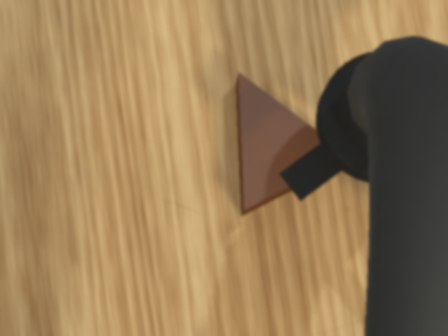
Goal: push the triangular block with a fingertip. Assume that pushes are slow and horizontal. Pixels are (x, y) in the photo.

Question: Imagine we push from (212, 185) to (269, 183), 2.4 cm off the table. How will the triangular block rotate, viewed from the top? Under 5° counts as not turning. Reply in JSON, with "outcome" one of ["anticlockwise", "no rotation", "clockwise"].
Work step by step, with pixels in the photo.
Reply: In the photo, it goes mostly right.
The center of mass is at (275, 150).
The push's line passes below the center of mass.
Pushing right, below the center of mass, turns it counterclockwise.
Answer: {"outcome": "anticlockwise"}
